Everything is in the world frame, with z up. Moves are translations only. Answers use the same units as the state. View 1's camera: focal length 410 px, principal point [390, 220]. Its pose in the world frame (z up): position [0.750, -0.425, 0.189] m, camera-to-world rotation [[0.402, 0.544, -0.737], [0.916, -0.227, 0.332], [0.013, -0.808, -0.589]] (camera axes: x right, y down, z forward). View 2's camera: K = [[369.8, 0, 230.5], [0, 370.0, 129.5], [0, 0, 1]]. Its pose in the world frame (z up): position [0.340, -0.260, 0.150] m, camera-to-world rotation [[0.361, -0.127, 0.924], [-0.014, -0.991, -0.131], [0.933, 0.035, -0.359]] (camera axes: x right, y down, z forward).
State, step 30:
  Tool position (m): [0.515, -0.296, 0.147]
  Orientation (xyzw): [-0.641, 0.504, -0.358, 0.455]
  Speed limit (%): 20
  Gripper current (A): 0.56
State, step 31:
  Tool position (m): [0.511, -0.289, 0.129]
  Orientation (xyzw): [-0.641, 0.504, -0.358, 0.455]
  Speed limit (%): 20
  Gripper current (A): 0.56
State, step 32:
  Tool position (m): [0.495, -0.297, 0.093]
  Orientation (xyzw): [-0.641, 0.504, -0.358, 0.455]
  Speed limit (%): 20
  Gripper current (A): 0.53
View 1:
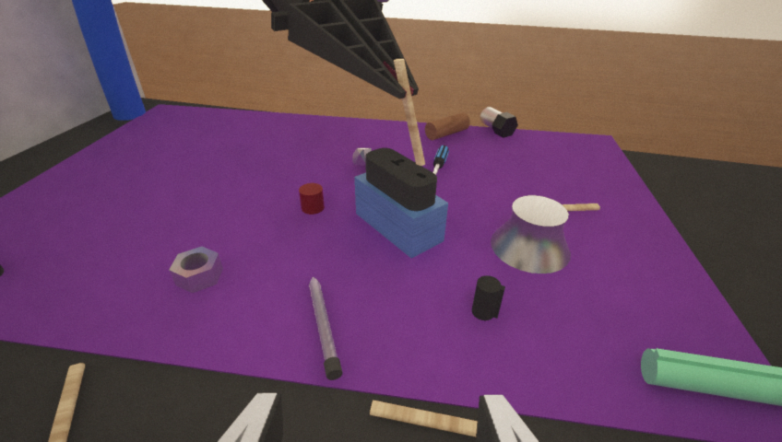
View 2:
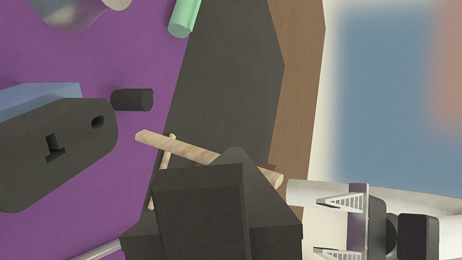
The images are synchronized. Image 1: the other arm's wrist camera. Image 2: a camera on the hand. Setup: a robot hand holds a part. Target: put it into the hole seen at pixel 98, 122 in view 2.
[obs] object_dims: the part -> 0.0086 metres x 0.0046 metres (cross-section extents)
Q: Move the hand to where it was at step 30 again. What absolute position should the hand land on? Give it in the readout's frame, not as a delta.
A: [0.515, -0.296, 0.147]
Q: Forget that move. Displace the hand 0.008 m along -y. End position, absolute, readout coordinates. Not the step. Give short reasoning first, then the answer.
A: Now at [0.495, -0.297, 0.093]
Move by [0.000, -0.008, 0.000]
x: 0.495 + 0.000 = 0.495
y: -0.297 - 0.008 = -0.305
z: 0.093 + 0.000 = 0.093
Answer: [0.495, -0.305, 0.093]
